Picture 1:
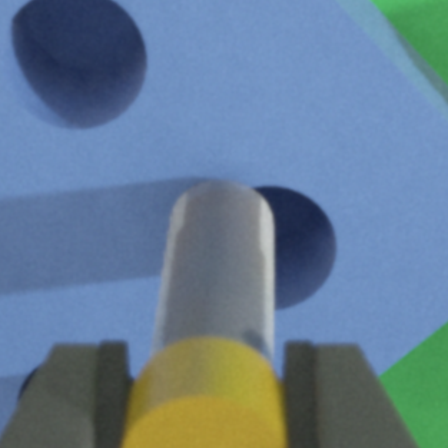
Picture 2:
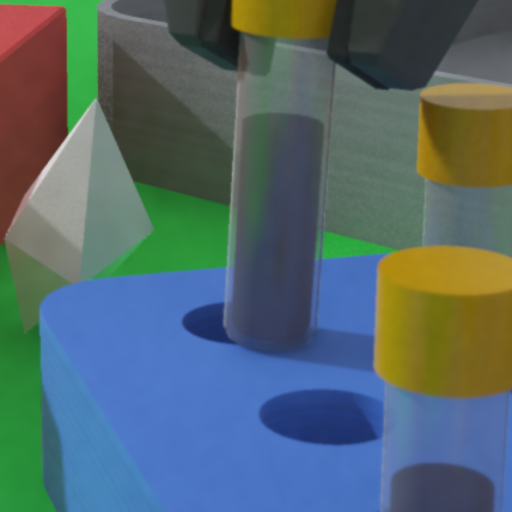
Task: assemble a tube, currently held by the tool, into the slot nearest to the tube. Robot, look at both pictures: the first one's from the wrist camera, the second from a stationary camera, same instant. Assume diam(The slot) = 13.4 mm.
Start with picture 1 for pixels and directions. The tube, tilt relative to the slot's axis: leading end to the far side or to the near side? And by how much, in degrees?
near side, 1 deg
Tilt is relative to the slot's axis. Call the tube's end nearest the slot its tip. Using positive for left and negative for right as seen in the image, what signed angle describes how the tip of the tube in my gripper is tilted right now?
-2°
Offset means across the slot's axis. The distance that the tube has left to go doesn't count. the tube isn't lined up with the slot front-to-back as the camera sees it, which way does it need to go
back, away from the camera
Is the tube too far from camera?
No
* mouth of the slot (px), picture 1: (268, 249)
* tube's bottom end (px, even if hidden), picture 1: (221, 223)
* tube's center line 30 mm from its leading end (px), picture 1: (210, 380)
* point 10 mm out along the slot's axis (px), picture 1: (271, 294)
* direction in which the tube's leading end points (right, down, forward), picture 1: [0.04, -0.49, 0.87]
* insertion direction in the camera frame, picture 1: [0.00, -0.47, 0.88]
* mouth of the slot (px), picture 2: (242, 322)
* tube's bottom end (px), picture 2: (269, 335)
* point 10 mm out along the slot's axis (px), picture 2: (244, 235)
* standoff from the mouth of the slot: 0 mm
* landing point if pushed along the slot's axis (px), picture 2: (269, 338)
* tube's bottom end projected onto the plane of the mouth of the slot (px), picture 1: (221, 221)
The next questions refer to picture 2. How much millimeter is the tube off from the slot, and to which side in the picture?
3 mm to the right
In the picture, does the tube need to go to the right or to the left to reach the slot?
It needs to go to the left.
